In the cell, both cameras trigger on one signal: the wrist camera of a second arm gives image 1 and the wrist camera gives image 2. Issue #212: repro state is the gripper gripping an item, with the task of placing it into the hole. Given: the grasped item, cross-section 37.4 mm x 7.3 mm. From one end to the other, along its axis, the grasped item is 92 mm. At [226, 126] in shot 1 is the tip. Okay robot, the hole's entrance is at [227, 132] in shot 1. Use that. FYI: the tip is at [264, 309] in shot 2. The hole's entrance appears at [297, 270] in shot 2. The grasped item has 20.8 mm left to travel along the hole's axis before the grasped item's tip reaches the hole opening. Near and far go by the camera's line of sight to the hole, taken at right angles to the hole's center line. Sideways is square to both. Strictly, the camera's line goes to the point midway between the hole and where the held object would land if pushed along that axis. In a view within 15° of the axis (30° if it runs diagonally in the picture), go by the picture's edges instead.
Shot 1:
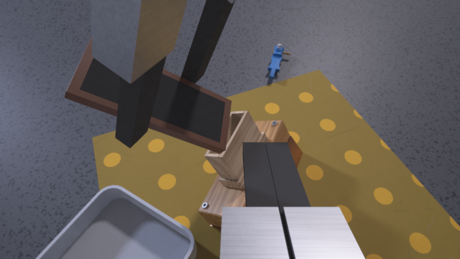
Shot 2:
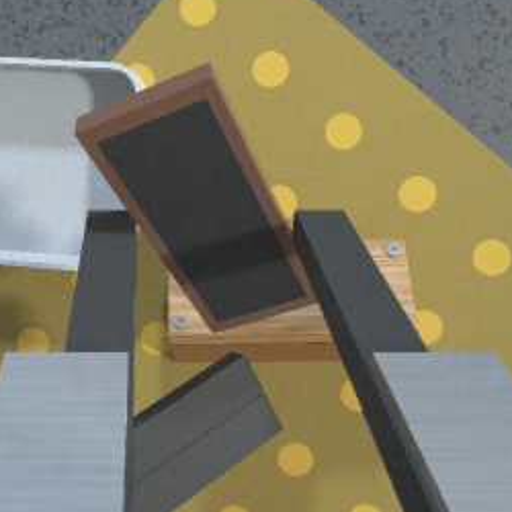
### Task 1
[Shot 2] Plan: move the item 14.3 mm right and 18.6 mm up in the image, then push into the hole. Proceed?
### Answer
Not yet. Swing the item's back end 20 deg right and 23 deg down in the image, pivoting on its tip. Twist it 8 deg clockwise, as seen from its back end. Then make that move, and guide it straight in.
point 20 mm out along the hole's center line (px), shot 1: [214, 113]
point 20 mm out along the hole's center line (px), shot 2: [302, 254]
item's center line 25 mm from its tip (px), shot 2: [237, 263]
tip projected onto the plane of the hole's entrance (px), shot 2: [261, 322]
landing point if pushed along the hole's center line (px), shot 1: [239, 147]

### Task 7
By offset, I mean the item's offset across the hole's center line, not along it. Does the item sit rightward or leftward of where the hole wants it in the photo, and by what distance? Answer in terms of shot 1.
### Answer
Rightward, 1.8 mm

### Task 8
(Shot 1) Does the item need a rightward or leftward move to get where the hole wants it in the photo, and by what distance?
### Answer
Leftward, 1.8 mm
